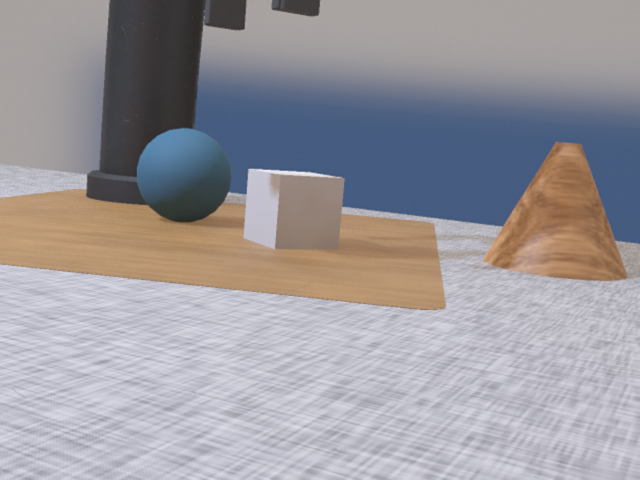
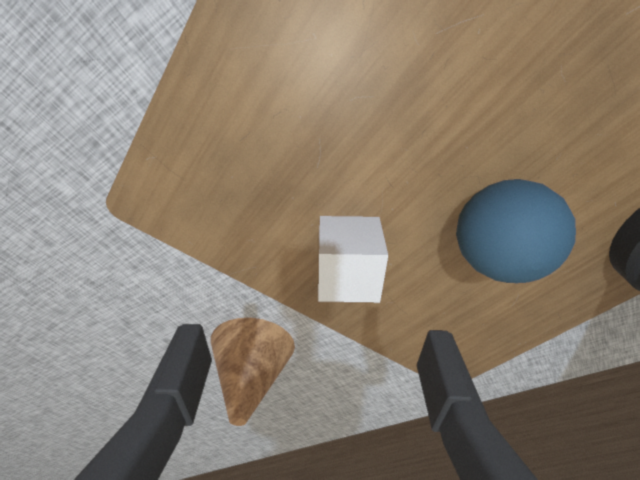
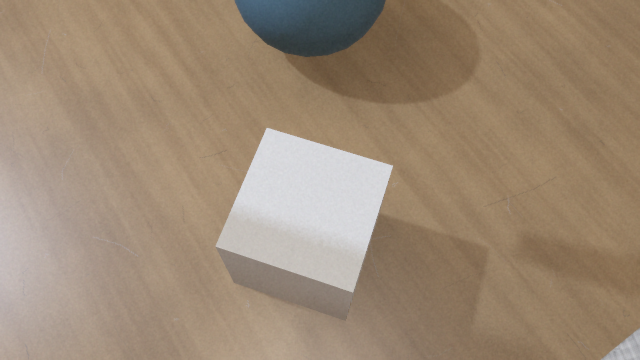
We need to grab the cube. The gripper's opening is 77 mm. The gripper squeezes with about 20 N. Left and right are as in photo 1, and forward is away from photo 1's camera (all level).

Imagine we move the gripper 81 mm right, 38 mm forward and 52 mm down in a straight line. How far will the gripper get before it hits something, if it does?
All the way
